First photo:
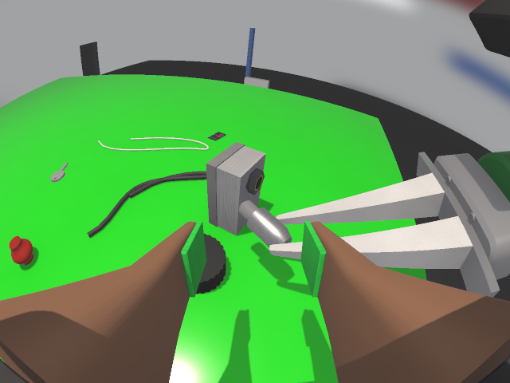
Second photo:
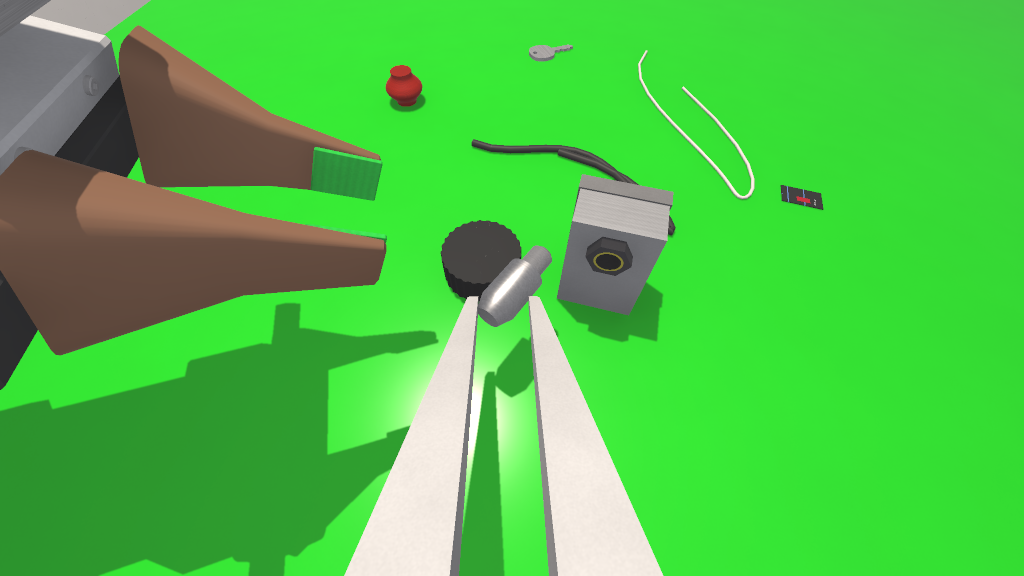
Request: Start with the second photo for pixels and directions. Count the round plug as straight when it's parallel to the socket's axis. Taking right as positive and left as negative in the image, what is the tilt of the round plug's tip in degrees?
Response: 21.2°
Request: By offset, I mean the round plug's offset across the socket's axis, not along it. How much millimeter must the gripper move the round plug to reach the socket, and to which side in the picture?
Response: 29.0 mm to the right
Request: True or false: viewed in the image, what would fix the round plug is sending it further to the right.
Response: True
